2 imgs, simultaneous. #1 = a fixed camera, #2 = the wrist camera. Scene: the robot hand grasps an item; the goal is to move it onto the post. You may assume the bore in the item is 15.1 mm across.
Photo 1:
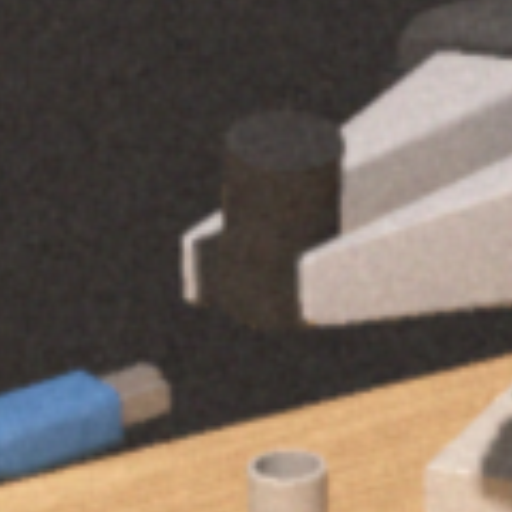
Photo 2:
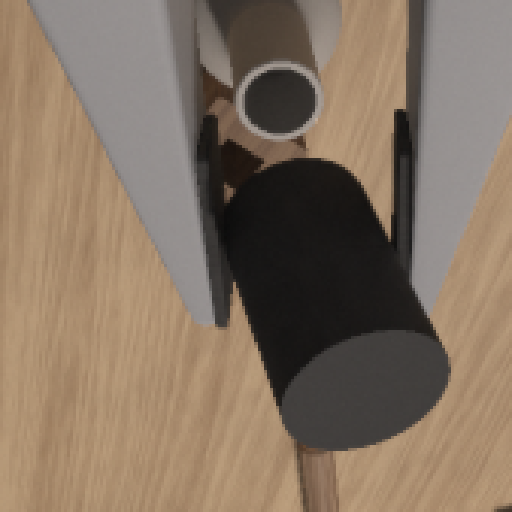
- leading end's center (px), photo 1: (277, 300)
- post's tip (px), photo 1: (286, 465)
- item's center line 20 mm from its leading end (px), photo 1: (282, 195)
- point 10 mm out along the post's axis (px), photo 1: (285, 409)
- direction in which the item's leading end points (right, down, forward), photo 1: [-0.10, 0.88, 0.46]
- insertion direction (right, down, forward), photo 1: [-0.02, 0.95, 0.31]
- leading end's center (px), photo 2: (294, 218)
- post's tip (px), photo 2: (280, 102)
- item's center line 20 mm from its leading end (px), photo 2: (339, 328)
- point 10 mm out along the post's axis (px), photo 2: (286, 136)
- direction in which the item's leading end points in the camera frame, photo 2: [-0.29, -0.72, 0.63]
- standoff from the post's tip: 0.0294 m
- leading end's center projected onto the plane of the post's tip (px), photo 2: (274, 105)
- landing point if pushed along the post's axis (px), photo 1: (280, 464)
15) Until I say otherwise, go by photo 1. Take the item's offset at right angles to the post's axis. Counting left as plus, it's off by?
1.0 mm
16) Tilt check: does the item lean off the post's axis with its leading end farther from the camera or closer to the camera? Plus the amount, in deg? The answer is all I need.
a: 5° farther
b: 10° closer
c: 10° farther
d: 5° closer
c
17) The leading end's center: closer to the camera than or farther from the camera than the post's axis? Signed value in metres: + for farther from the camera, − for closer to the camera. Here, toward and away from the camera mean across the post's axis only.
0.0003
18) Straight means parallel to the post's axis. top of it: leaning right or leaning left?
right
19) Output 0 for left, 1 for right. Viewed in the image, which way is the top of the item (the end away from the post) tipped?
1
